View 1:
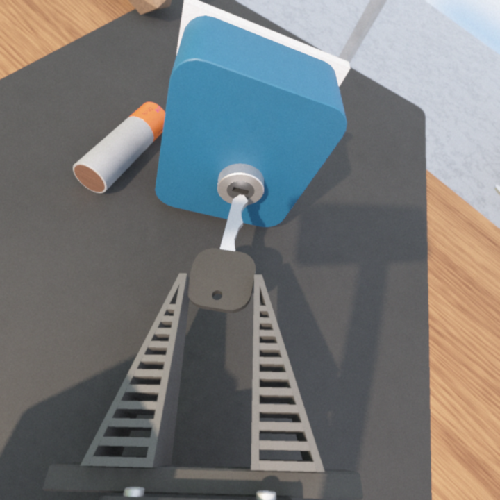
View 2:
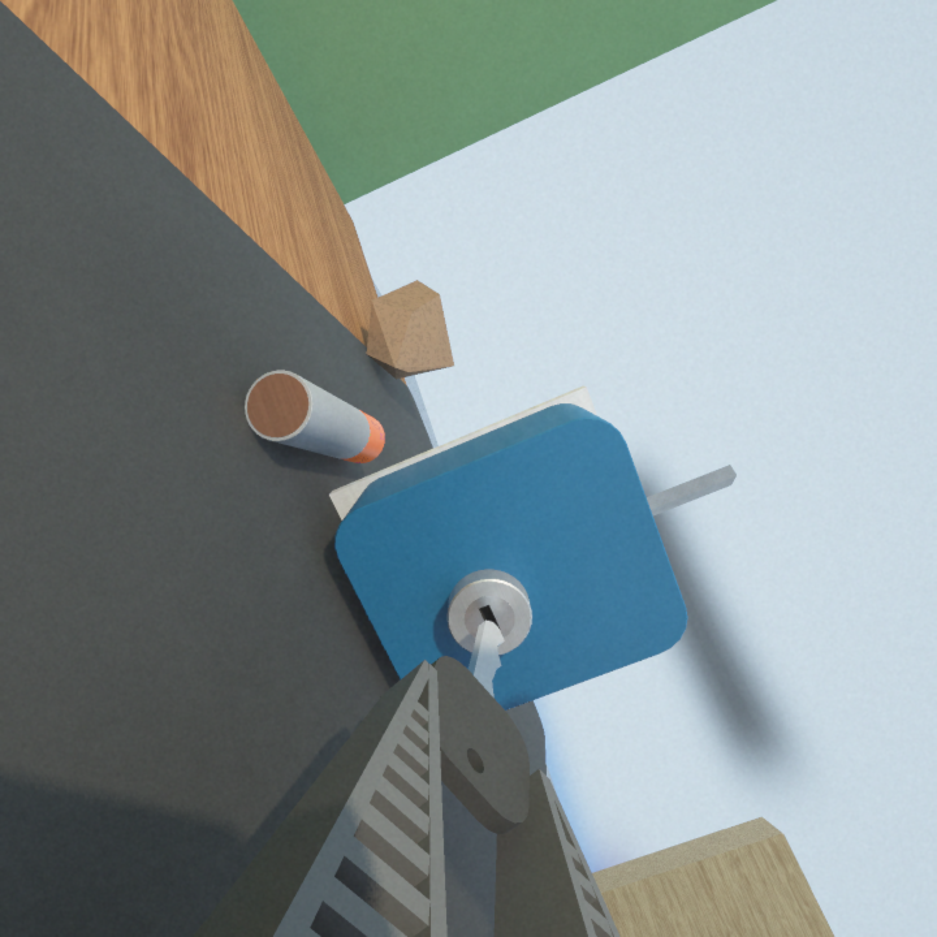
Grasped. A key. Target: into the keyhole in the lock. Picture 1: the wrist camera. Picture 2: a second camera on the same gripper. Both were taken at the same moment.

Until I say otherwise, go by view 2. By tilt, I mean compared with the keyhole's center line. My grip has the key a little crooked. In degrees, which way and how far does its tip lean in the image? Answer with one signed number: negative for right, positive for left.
-7°

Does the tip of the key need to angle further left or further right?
Further left

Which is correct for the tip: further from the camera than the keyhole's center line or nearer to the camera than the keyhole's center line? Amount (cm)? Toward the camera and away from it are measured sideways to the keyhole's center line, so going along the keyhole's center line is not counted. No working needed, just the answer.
0.05 cm further

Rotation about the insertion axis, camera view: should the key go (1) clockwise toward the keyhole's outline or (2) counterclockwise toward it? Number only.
1

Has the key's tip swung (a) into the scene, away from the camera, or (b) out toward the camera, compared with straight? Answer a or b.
a

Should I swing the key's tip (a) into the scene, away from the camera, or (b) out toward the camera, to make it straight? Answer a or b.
b
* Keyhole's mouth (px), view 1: (240,190)
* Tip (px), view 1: (241,196)
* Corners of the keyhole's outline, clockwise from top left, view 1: (233,186), (249,190), (247,194), (231,190)
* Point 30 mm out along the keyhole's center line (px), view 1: (237,243)
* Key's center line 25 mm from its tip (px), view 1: (231,241)
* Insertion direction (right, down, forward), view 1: [0.02, -0.84, 0.54]
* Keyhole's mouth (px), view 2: (489,619)
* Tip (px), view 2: (492,628)
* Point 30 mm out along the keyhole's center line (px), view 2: (495,693)
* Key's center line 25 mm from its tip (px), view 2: (483,680)
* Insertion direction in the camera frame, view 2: [0.00, -0.23, 0.97]
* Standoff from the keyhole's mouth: 0.39 cm
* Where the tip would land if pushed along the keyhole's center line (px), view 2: (492,620)
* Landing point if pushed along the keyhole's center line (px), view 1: (242,190)

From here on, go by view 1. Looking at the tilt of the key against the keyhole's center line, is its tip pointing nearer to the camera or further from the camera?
Nearer

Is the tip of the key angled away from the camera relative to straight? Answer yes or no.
no
